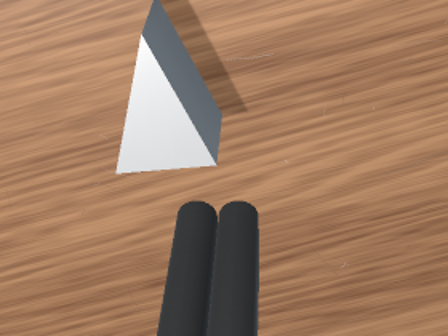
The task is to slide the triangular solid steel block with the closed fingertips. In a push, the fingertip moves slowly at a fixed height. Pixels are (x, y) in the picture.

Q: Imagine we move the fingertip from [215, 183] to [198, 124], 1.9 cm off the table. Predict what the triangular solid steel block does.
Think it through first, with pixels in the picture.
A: In the picture, it goes mostly up.
The center of mass is at [164, 101].
The push's line passes right of the center of mass.
Pushing up, right of the center of mass, turns it counterclockwise.
Answer: It slides, and turns counterclockwise by about 20° (seen from above).
